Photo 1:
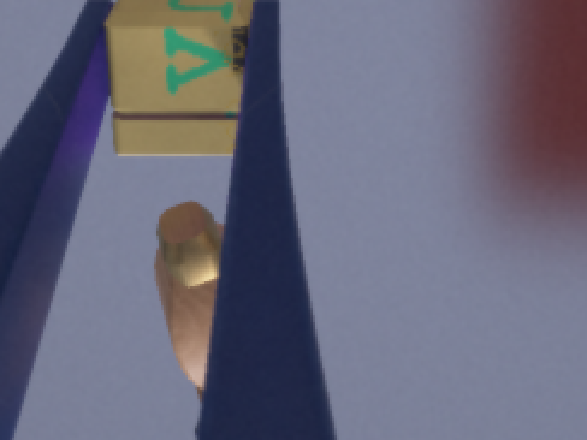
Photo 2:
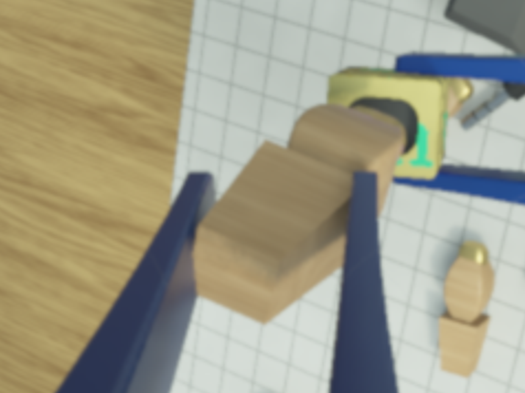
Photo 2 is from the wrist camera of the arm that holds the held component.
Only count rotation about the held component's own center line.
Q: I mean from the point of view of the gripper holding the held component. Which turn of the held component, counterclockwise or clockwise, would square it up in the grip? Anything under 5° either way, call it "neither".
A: Counterclockwise
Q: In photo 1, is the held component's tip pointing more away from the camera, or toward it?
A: Toward
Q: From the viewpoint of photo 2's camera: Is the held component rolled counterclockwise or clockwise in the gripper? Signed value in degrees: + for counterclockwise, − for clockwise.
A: -16
